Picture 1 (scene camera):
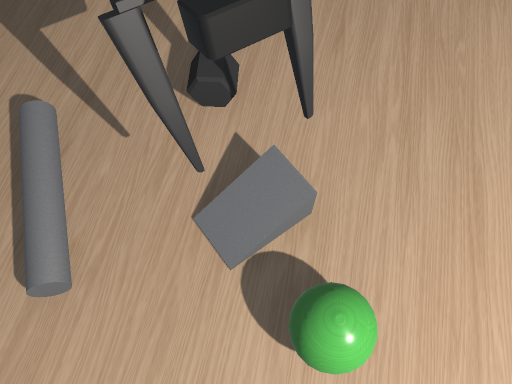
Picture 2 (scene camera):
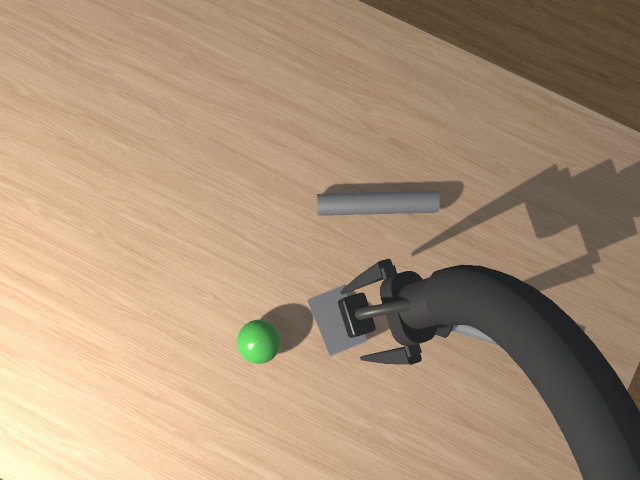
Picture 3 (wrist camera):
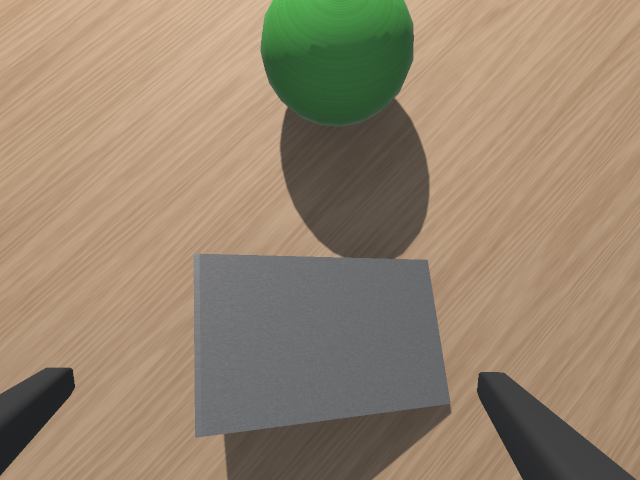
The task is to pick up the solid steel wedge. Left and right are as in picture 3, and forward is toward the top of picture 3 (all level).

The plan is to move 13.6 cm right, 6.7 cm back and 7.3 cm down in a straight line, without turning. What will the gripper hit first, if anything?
The steel rod
